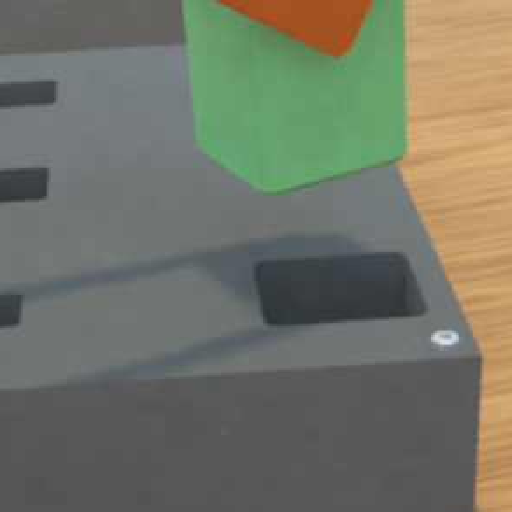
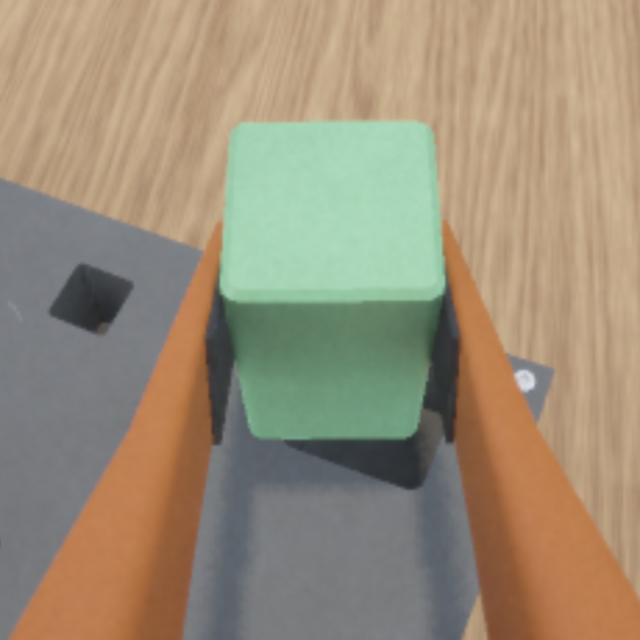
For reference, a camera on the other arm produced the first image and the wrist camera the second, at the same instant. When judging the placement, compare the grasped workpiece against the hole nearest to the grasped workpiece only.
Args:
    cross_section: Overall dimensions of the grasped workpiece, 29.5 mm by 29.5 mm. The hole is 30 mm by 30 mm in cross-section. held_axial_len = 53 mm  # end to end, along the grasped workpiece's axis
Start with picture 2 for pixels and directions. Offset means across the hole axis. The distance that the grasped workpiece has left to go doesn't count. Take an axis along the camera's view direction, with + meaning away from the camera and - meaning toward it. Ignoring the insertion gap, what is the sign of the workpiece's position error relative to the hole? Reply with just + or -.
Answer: -

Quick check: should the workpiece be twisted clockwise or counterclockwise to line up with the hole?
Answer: clockwise

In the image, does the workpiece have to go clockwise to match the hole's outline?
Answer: Yes.

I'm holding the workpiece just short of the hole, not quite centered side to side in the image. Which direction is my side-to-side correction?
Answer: Rightward.

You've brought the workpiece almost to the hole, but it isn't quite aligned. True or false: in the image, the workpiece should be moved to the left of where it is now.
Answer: False

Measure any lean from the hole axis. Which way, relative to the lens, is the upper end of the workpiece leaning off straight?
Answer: Toward the lens

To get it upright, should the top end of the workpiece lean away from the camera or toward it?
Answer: away
